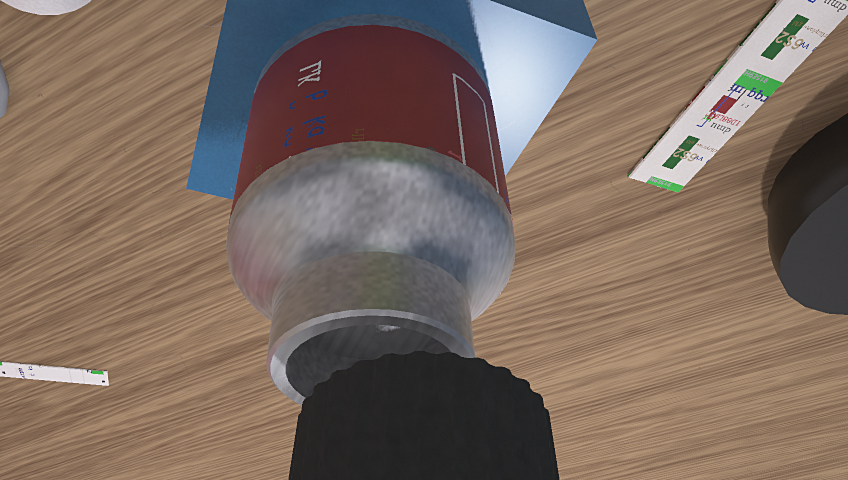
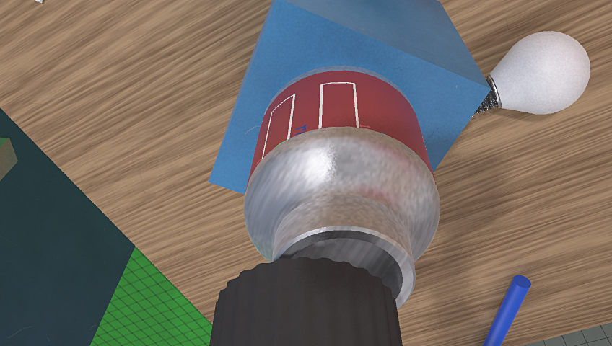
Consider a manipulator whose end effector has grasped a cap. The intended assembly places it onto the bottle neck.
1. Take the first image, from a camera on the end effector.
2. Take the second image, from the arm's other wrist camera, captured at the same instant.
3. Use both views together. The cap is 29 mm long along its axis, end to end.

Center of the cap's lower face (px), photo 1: [423, 430]
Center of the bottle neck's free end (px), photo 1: [372, 373]
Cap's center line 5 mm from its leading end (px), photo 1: [423, 459]
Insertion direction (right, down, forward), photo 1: [-0.04, -0.75, 0.66]
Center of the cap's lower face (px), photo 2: [306, 313]
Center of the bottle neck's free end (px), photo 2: [342, 282]
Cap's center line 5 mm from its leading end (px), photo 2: [306, 334]
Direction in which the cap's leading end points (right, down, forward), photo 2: [0.00, -0.67, 0.74]
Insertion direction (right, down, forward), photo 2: [0.04, -0.58, 0.82]
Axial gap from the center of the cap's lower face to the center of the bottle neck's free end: 9.9 mm
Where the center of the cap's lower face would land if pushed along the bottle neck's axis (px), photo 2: [307, 278]
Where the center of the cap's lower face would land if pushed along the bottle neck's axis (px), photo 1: [421, 374]

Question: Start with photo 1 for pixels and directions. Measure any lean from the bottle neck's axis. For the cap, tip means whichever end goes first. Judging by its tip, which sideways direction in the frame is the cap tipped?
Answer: Right

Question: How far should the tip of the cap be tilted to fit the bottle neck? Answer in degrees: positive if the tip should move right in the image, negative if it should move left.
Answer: -3°

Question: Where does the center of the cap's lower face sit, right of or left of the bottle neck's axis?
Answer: Right

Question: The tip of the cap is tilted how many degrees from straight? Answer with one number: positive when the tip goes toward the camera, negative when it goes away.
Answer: -7°

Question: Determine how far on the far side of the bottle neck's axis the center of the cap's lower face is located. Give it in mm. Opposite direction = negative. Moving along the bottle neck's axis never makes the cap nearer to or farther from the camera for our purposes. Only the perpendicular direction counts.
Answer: 0.7

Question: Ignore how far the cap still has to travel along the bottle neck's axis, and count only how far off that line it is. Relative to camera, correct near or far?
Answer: Near

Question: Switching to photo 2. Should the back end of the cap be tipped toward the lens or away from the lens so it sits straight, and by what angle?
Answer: Toward the lens, 7°

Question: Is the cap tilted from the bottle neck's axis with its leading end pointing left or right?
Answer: Left

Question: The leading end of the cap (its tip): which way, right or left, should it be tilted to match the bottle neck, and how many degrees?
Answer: Right, 2°
